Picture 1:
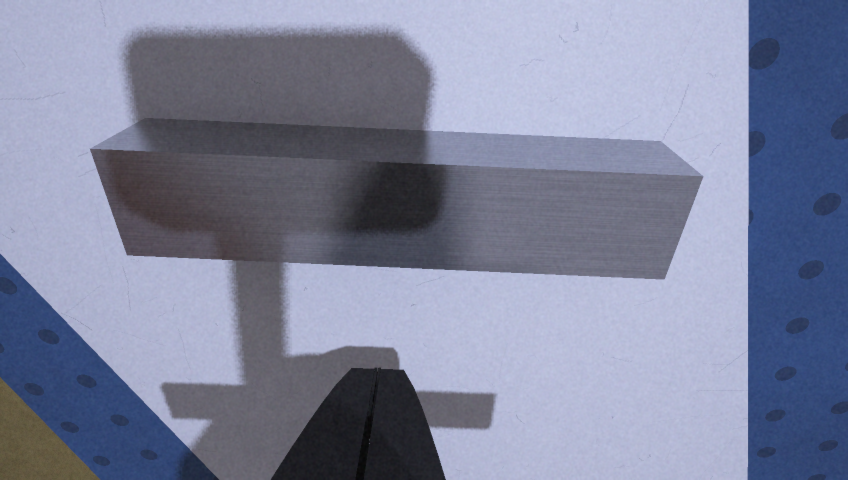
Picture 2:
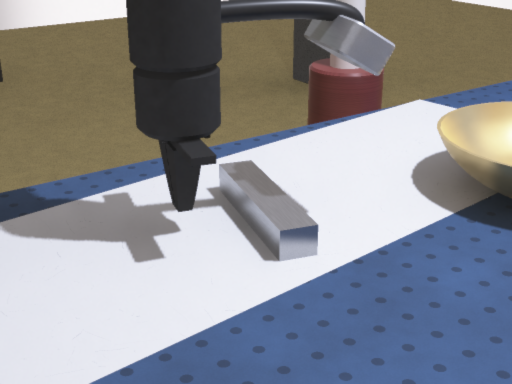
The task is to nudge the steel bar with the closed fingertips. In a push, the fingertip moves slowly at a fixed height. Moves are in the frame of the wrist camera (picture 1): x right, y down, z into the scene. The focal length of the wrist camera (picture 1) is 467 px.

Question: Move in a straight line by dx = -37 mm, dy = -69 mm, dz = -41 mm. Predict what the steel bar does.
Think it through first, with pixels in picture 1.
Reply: The push goes from (378, 378) to (187, 112).
In picture 1, it goes mostly up.
The center of mass is at (399, 197). Projected to the push's height, it's at (398, 205).
The push's line passes left of the center of mass.
Pushing up, left of the center of mass, turns it clockwise.
Answer: It slides, and turns clockwise by about 30° (seen from above).
